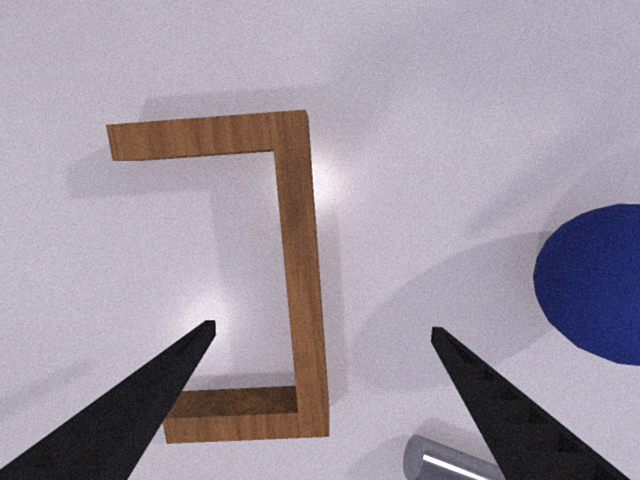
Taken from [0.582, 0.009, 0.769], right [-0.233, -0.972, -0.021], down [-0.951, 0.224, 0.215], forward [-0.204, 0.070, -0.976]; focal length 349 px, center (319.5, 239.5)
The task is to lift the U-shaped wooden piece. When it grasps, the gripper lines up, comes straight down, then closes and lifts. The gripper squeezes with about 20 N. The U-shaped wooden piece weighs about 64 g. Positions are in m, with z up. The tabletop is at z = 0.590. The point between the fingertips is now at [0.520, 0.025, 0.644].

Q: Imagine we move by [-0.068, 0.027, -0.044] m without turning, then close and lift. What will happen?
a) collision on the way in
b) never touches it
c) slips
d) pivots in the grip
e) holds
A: a
